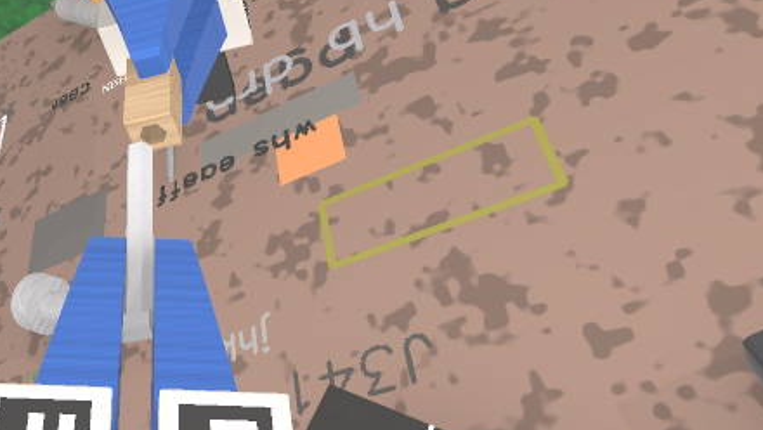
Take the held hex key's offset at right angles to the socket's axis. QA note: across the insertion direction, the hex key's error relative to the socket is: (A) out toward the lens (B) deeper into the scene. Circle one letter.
A
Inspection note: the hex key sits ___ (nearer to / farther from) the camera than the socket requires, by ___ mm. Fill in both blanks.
Nearer to, 2 mm
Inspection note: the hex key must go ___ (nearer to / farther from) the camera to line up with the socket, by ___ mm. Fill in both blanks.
Farther from, 2 mm
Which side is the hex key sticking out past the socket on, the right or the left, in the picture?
left
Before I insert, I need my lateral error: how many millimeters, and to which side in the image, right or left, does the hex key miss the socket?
3 mm, left
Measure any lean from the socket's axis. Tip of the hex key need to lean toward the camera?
No
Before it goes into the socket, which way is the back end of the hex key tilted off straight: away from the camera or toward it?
The back end is tilted 10.5° away from the camera.
